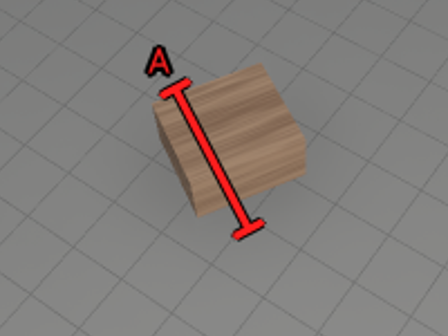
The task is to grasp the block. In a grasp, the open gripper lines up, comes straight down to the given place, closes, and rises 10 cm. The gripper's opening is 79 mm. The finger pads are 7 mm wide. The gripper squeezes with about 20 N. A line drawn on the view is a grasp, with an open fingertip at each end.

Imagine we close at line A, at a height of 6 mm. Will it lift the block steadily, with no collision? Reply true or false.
true
